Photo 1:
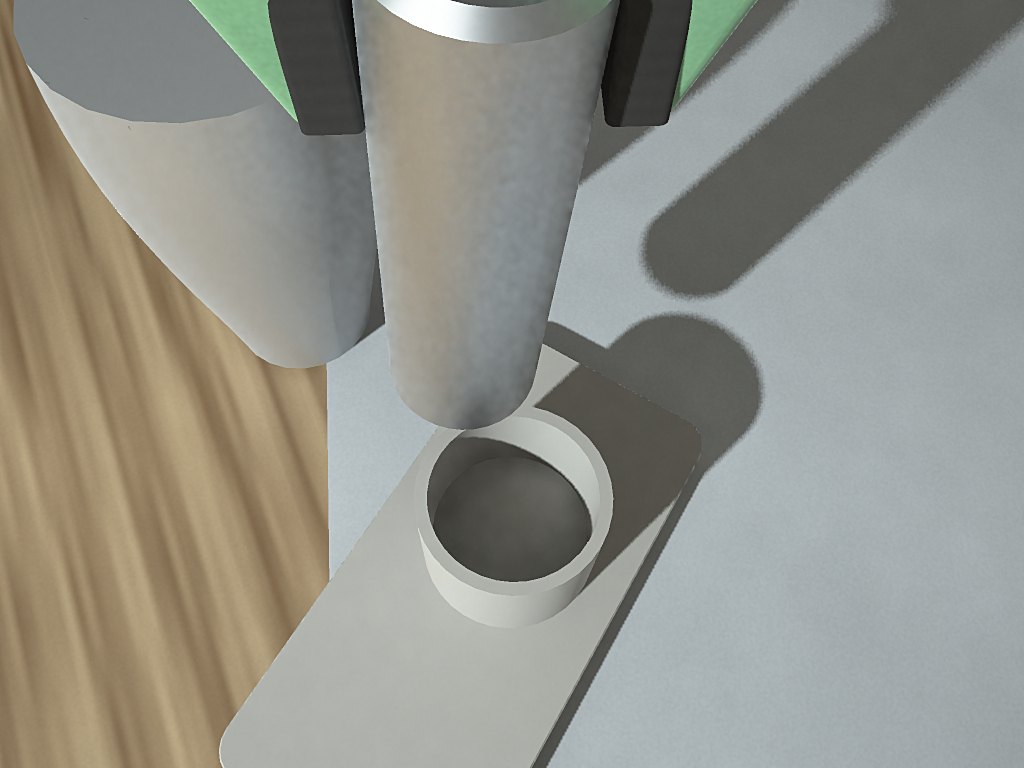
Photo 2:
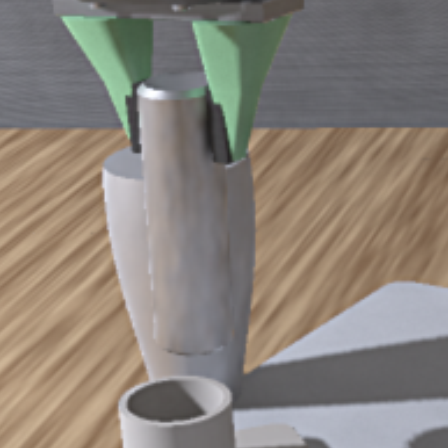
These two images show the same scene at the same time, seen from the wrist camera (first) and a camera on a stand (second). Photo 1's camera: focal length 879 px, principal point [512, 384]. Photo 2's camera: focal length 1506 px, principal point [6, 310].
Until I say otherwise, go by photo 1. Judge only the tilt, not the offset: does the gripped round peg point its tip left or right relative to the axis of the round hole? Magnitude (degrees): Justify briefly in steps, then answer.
Tip at [463, 367]
50 mm back along its center line: [473, 190]
If it were straight, that would be at [454, 189]
The difference has a component of 18.9 px right
At about 7.83 px/mm, that's 18.9 / 7.83 = 2.4 mm
Its top leans asin(2.4 / 50) = 3° that way, so its tip points left
Answer: left, 3°

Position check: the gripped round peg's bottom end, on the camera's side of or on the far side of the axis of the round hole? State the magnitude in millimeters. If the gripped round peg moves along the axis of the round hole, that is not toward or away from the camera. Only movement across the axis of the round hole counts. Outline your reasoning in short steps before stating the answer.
Photo 1: tip at [463, 367], round hole at [513, 495]
Photo 2: tip at [194, 341], round hole at [174, 399]
Let g be the gap along the axis, d the offset away from photo 1's camera, and s the offset to the right in photo 1
s ≈ -9.4 mm
In photo 1 it looks 21.7 mm out along the axis: 0.33 g + 0.94 d + 0.09 s = 21.7
In photo 2 it looks 18.5 mm out along the axis: 0.9 g + 0.3 d - 0.32 s = 18.5
Solving: g = 10.4 mm, d = 20.3 mm
Answer: far side, 20.3 mm
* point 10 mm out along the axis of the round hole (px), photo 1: [515, 476]
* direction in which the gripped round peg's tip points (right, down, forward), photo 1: [-0.08, 0.44, 0.90]
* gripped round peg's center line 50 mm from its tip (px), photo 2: [186, 198]
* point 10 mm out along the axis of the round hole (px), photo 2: [171, 371]
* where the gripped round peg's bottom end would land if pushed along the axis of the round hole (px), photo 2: [197, 370]
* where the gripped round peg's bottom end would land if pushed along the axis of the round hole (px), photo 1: [464, 393]

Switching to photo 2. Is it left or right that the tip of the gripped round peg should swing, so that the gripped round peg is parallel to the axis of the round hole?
right

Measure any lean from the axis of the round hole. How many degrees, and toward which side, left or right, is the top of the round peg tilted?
2 degrees, right

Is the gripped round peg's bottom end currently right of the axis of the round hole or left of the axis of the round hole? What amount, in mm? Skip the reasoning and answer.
right, 8.2 mm

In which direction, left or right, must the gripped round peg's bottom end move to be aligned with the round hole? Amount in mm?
left, 8.2 mm
